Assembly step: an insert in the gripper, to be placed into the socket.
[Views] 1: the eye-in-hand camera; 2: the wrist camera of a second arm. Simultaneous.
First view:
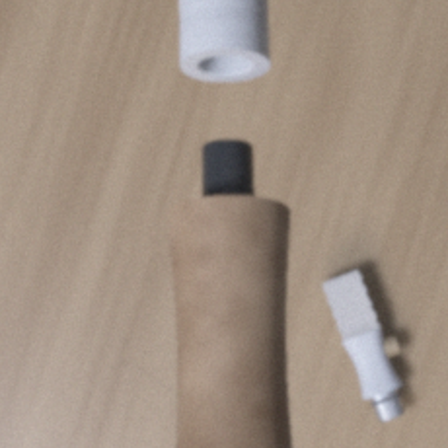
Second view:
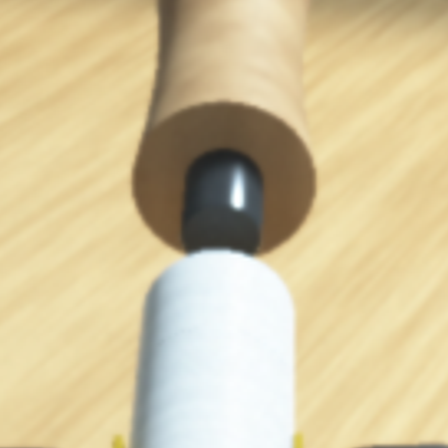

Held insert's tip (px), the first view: [227, 146]
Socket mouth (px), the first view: [225, 66]
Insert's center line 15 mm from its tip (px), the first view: [230, 284]
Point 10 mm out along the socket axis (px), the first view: [227, 154]
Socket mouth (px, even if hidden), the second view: [217, 317]
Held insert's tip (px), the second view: [221, 239]
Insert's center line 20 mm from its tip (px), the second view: [228, 94]
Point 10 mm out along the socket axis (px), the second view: [221, 232]
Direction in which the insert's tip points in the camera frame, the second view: [0.02, 0.35, -0.94]
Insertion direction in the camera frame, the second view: [0.02, 0.35, -0.94]
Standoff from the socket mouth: 9.2 mm
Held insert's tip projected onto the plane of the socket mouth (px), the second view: [217, 317]
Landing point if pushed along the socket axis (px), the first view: [225, 66]
